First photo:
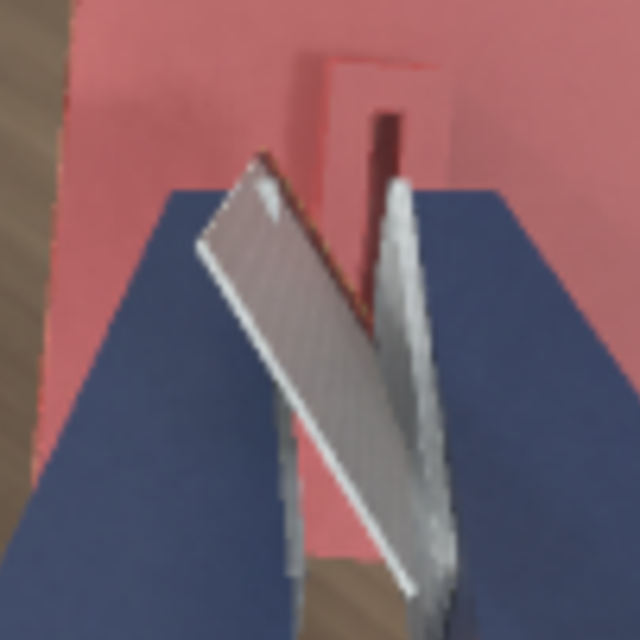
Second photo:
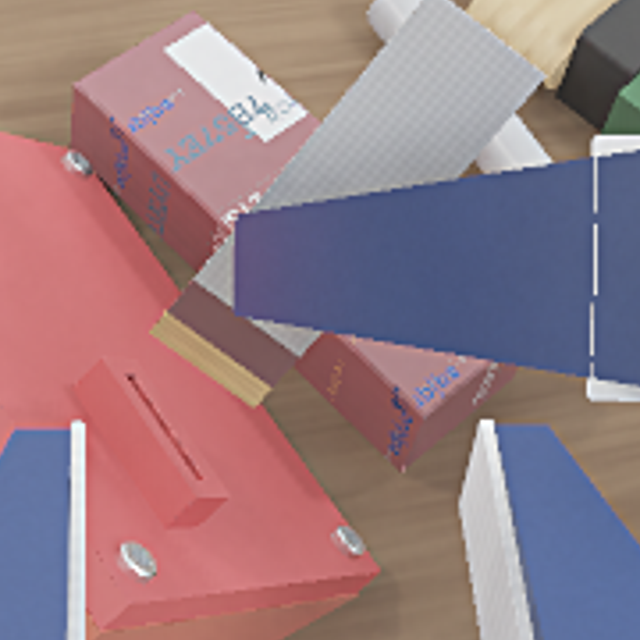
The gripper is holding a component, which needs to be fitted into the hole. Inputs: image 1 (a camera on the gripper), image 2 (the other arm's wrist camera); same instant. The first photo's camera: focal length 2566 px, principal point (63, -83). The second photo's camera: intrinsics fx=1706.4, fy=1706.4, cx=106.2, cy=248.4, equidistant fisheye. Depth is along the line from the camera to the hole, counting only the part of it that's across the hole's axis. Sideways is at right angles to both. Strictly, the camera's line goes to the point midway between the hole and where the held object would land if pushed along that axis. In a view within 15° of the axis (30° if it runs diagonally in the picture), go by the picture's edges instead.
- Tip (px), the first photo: (331, 261)
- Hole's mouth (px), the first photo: (379, 245)
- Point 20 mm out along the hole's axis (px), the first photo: (419, 285)
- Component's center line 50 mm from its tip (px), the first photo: (311, 384)
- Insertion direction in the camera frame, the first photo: [0.00, 0.00, 1.00]
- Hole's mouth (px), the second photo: (165, 426)
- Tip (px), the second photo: (202, 369)
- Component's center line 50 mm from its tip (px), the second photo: (442, 88)
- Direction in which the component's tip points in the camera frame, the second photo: [-0.55, 0.70, 0.47]
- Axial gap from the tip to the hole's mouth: 11.5 mm
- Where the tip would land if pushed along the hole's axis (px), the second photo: (146, 426)
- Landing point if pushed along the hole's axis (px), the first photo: (314, 240)
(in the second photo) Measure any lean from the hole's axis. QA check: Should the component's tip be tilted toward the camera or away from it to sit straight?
The tip should be tilted 6.3° toward the camera.
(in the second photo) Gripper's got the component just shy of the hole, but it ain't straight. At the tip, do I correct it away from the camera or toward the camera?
Toward
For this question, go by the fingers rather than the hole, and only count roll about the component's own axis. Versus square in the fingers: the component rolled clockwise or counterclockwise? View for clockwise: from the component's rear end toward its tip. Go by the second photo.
Counterclockwise
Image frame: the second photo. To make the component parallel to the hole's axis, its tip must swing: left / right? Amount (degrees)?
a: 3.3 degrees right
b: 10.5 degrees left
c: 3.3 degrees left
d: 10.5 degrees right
c
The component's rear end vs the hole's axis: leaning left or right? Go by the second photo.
Left
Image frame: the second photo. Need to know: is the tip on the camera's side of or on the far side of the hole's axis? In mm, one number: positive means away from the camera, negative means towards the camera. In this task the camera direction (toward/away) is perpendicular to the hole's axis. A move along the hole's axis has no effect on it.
-4.2
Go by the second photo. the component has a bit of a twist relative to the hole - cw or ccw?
ccw
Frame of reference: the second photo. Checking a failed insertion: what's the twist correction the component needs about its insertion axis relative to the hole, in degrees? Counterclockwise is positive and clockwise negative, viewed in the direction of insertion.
-36.4°
